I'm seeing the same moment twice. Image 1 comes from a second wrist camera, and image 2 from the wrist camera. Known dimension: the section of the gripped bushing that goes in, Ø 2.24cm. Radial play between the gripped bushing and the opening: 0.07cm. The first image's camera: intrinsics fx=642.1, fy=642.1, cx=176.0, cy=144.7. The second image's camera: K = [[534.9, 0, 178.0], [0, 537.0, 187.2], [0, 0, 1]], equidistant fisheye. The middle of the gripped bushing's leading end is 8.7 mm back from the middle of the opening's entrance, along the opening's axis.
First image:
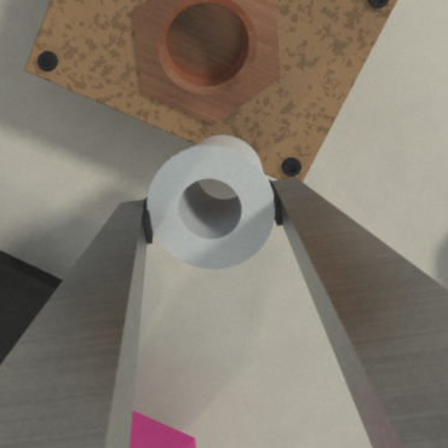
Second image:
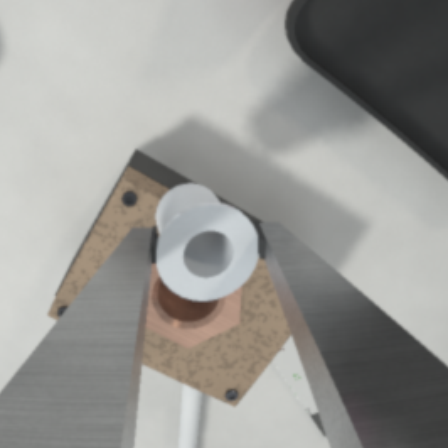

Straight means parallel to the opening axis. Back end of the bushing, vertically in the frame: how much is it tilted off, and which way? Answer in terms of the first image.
2.4°, up
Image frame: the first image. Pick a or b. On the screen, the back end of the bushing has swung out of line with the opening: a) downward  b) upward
b
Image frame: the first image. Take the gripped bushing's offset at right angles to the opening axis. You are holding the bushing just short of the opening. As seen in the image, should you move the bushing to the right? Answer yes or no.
No
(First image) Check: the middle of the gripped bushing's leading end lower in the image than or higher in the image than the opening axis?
Lower
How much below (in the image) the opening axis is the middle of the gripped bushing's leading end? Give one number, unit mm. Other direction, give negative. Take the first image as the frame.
35
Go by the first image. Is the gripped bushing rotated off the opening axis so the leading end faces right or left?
Right
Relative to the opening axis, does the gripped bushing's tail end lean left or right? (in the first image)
Left
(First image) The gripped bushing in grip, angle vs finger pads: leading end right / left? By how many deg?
Right, 9.2°
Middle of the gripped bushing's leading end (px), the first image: (222, 173)
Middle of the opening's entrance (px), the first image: (207, 45)
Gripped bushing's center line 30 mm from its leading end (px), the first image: (210, 207)
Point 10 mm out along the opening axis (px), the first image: (209, 50)
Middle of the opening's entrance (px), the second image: (188, 297)
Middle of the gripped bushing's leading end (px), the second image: (188, 215)
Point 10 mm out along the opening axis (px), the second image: (189, 309)
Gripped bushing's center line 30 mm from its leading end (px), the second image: (207, 252)
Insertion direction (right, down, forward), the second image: [0.00, -0.26, 0.97]
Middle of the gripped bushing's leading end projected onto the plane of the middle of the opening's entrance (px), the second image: (188, 207)
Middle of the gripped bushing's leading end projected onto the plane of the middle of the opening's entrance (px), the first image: (220, 164)
